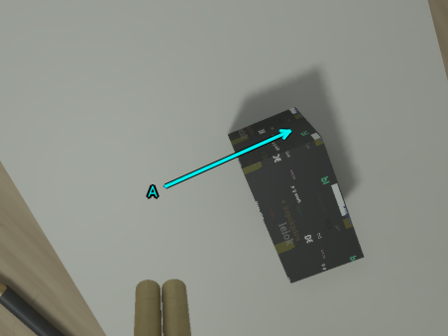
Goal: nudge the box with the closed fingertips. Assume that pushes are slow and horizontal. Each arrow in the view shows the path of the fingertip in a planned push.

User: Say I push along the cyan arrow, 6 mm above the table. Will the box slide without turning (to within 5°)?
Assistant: No
